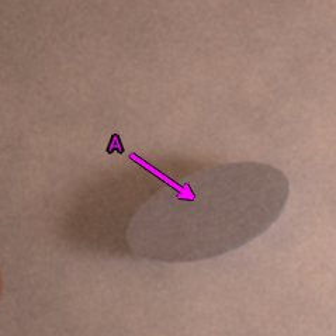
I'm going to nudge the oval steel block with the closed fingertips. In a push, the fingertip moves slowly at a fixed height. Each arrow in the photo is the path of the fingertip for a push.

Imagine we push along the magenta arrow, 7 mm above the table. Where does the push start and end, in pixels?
From (132, 155) to (191, 197)

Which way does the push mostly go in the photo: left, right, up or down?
right

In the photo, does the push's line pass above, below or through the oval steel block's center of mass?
Through it

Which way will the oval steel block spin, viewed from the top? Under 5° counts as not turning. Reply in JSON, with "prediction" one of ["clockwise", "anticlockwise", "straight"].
{"prediction": "straight"}
